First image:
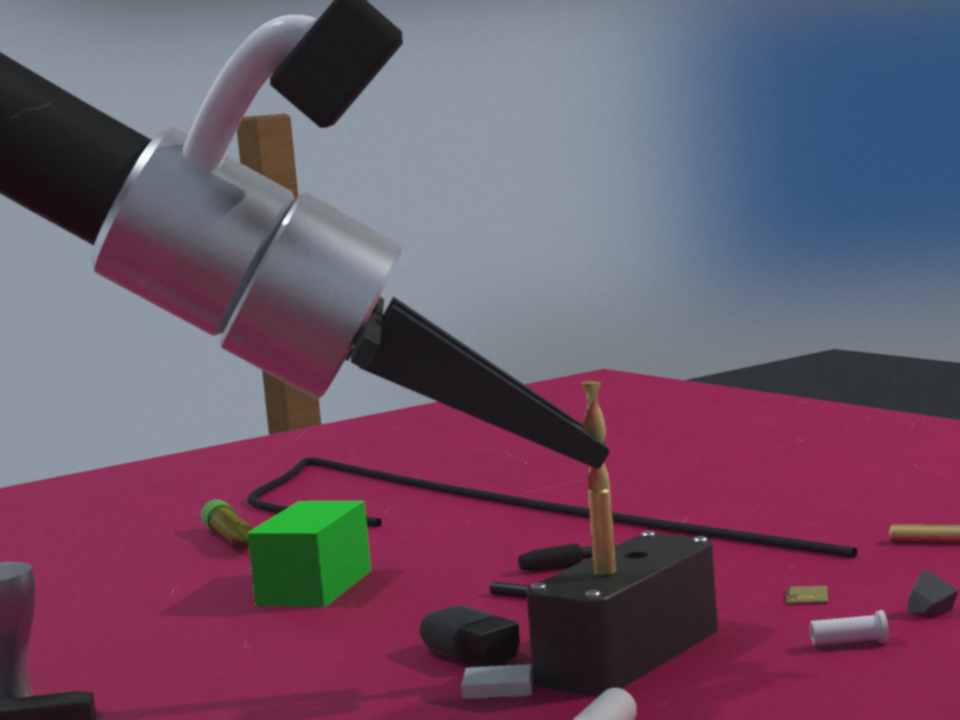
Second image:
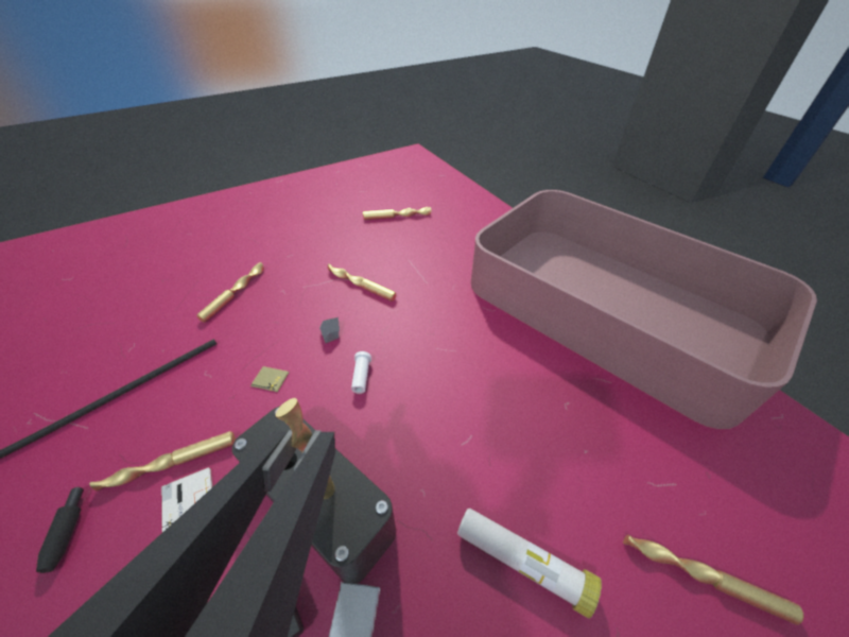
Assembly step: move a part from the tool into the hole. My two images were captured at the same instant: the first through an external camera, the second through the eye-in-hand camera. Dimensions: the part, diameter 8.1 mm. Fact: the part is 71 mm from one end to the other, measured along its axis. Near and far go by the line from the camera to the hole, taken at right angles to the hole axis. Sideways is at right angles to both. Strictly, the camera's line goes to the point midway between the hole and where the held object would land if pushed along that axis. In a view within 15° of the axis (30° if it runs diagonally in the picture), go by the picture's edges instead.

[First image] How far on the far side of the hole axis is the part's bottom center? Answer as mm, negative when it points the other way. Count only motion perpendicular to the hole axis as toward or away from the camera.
-22.6
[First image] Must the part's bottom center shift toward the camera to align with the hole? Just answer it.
No
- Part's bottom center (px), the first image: (605, 573)
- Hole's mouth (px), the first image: (636, 555)
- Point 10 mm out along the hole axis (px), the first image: (634, 529)
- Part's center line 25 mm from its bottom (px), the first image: (600, 507)
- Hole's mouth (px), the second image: (287, 460)
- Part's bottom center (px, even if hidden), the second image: (326, 490)
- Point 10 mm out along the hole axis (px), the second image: (282, 451)
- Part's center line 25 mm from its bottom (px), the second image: (315, 467)
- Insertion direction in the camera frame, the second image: [0.00, 0.70, 0.71]
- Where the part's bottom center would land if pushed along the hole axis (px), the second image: (326, 490)
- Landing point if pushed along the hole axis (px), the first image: (605, 574)
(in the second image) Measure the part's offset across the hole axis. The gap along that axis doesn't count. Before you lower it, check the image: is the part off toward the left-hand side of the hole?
No
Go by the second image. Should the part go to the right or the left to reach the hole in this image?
The left
